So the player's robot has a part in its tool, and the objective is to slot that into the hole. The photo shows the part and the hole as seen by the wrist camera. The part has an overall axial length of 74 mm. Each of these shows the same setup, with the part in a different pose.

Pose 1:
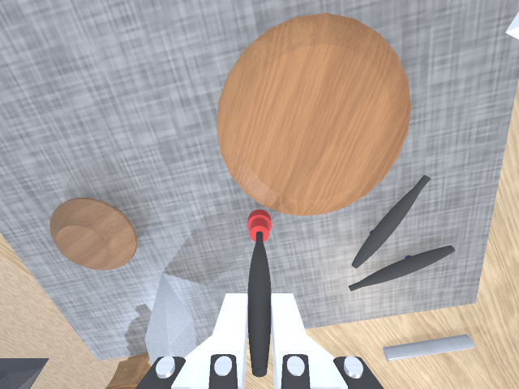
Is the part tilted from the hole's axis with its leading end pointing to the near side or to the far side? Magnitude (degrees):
0 degrees
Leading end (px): [259, 234]

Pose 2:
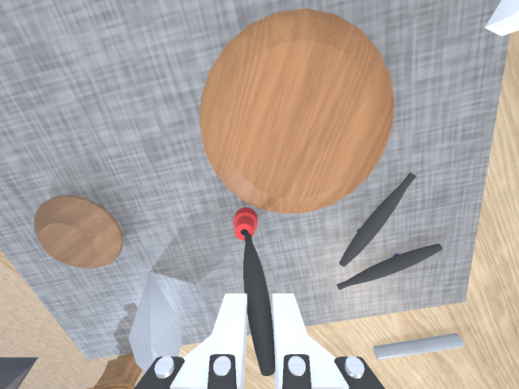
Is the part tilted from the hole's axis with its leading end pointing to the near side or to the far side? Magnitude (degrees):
1 degree to the far side
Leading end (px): [247, 235]

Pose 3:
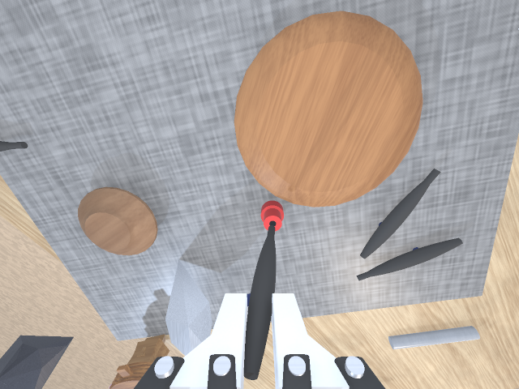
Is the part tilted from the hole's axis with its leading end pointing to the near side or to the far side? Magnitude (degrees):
4 degrees to the near side
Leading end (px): [271, 228]

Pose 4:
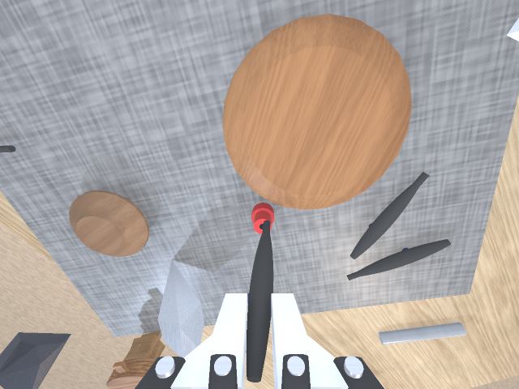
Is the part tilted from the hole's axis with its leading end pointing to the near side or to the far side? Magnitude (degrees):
6 degrees to the near side
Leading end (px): [266, 222]

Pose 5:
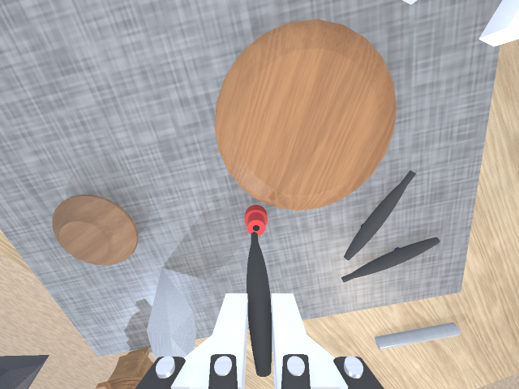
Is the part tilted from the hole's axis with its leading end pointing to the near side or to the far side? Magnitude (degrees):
0 degrees
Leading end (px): [254, 234]

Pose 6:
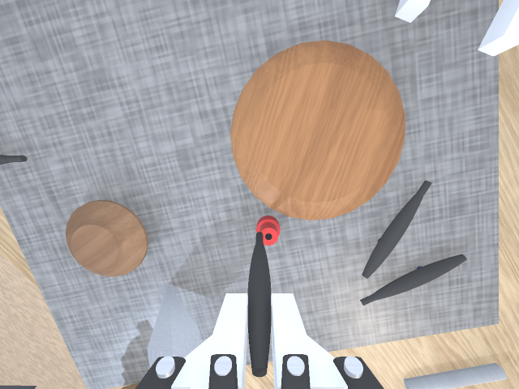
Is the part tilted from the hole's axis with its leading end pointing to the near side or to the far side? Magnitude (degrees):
10 degrees to the near side
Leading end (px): [259, 234]
